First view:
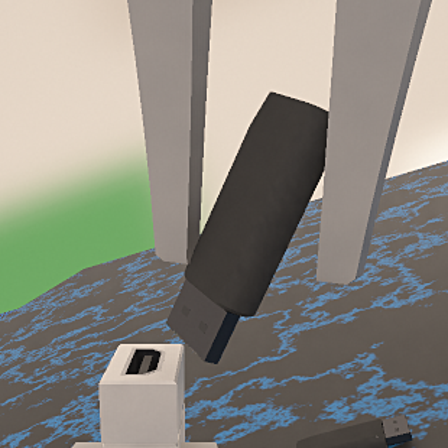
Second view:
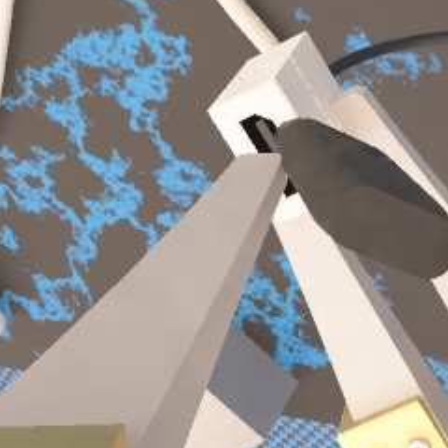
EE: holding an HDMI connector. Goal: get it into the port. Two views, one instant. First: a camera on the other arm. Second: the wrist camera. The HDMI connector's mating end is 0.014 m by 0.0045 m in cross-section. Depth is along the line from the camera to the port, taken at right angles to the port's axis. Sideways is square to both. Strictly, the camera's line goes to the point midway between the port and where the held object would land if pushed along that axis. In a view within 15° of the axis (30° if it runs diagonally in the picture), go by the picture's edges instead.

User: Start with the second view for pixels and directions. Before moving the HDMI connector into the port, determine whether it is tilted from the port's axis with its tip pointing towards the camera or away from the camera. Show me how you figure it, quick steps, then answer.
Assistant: Tip at [322, 143]
30 mm back along its center line: [370, 201]
If it were straight, that would be at [272, 255]
The difference has a component of 77.4 px towards the camera
At about 7.77 px/mm, that's 77.4 / 7.77 = 10.0 mm
Its tail end leans asin(10.0 / 30) = 19° that way, so its tip points away from the camera
Answer: Away
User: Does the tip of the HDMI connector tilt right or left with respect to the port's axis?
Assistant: Left
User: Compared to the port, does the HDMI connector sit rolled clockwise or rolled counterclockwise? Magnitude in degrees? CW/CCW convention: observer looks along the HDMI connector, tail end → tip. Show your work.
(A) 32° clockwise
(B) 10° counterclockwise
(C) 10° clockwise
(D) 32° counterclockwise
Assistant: Across its tip, its midline runs from [315, 157] to [329, 129]
Matched to the port, that would run from [308, 152] to [335, 135]
So it's rolled about 32° counterclockwise
Answer: D
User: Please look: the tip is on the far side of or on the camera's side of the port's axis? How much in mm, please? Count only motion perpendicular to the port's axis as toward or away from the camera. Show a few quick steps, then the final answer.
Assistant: The second view: tip at [322, 143], port at [276, 153]
The first view: tip at [194, 344], port at [145, 360]
Let g be the gap along the axis, d the offset away from the second view's camera, and s the offset to the right in the second view
s ≈ 5.5 mm
In the second view it looks -4.3 mm out along the axis: 0.48 g + 0.87 d - 0.04 s = -4.3
In the first view it looks 2.4 mm out along the axis: 0.96 g - 0.14 d - 0.26 s = 2.4
Solving: g = 3.1 mm, d = -6.4 mm
Answer: Camera's side, 6.4 mm
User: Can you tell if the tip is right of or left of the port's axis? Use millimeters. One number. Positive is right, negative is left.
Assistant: +5.5
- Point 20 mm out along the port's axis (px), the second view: [239, 221]
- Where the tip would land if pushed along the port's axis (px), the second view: [325, 135]
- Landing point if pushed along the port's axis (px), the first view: [194, 362]
